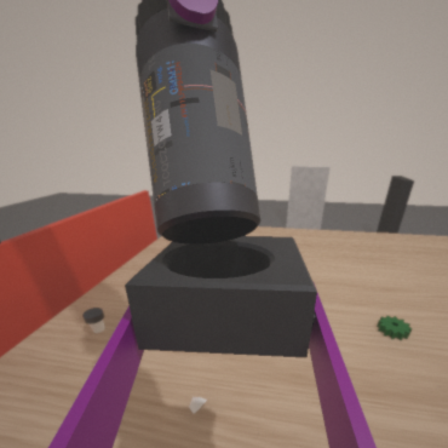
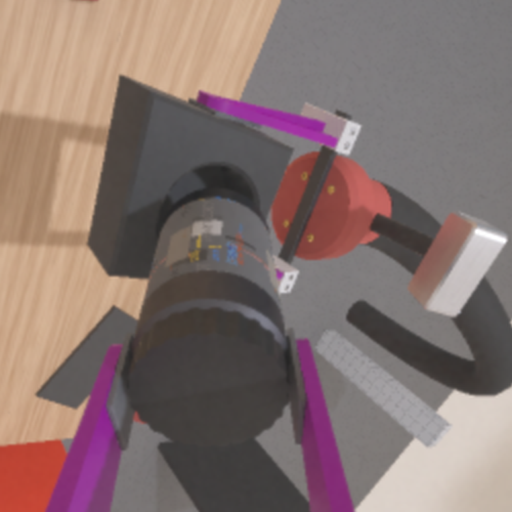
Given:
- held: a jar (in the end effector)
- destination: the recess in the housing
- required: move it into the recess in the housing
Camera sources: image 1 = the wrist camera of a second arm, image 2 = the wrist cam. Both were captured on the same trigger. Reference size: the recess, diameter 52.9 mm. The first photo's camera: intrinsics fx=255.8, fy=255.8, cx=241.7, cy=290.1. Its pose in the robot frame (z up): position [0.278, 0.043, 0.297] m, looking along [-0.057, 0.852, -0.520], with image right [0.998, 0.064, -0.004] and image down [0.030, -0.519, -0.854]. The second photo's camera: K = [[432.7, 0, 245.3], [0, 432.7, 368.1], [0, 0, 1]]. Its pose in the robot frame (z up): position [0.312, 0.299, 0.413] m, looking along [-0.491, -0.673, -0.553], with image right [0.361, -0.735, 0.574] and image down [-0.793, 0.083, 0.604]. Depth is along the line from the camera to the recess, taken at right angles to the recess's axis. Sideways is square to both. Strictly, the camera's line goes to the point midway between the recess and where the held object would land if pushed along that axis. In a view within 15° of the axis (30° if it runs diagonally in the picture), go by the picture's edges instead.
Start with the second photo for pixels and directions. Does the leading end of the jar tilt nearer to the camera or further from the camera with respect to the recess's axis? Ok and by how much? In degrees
Further, 22°
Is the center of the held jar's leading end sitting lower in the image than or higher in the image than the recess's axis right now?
Lower
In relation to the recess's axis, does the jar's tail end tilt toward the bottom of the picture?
Yes
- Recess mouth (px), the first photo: (219, 256)
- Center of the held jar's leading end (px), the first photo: (210, 232)
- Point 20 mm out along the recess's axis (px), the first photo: (217, 216)
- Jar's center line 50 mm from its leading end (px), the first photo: (198, 135)
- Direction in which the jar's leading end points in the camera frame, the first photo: [0.13, 0.99, -0.03]
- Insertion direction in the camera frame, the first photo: [-0.01, 0.89, 0.45]
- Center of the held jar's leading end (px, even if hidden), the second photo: (216, 241)
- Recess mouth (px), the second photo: (211, 223)
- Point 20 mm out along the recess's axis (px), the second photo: (231, 240)
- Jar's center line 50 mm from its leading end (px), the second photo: (213, 300)
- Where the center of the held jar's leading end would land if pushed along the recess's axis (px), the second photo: (204, 230)
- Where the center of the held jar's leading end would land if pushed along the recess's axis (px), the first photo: (211, 254)
